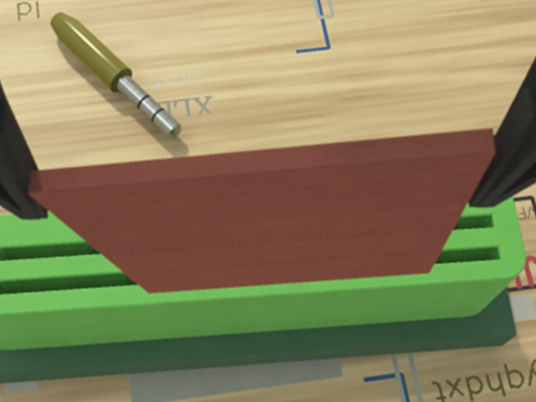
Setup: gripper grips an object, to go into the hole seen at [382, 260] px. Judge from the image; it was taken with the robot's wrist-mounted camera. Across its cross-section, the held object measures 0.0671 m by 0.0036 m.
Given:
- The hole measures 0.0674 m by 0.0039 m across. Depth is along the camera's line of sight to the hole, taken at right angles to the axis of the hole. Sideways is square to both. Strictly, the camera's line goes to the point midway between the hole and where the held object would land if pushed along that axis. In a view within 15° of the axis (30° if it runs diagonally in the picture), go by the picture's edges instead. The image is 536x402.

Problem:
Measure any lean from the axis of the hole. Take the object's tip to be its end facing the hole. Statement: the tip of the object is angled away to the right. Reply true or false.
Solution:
true
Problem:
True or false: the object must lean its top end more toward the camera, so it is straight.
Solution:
False
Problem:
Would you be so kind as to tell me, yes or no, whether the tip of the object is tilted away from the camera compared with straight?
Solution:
Yes
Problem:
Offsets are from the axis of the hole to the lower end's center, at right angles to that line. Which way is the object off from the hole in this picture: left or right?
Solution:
left
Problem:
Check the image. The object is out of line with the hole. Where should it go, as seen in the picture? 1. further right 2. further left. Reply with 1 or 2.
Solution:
1
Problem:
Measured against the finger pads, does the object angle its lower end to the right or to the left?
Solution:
Right
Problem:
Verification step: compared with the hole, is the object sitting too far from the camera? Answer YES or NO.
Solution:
NO
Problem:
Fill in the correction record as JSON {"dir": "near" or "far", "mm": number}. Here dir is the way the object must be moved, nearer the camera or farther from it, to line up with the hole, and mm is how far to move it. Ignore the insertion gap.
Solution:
{"dir": "far", "mm": 26.2}
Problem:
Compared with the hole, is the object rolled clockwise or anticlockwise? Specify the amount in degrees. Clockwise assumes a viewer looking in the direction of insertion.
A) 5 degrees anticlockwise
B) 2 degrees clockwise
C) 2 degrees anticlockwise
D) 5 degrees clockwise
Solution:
B
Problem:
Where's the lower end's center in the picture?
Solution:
[285, 276]
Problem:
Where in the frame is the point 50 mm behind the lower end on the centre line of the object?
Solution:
[268, 215]
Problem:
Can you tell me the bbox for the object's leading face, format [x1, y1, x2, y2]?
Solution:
[148, 258, 429, 293]
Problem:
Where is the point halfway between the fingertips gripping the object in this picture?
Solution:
[259, 199]
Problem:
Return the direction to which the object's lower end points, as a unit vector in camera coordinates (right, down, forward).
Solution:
[0.13, 0.17, 0.98]
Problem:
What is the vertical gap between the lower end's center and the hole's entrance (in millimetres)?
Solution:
28.5 mm
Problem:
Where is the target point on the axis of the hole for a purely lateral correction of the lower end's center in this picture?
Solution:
[406, 217]
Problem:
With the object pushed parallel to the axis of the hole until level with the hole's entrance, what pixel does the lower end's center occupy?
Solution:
[276, 313]
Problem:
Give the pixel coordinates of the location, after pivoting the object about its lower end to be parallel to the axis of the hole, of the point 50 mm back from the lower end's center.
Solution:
[309, 177]
